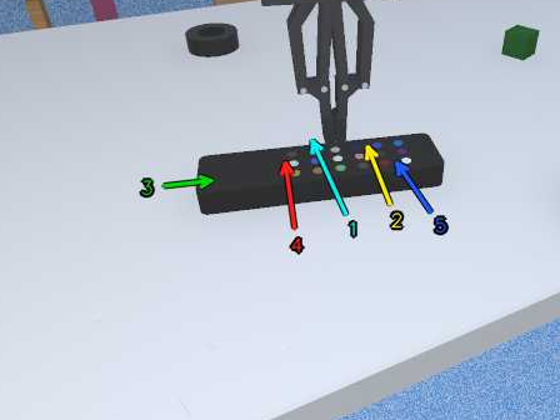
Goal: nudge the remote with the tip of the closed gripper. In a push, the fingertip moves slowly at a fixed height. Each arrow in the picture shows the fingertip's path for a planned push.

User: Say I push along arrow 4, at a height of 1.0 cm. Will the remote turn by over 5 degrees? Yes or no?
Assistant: Yes
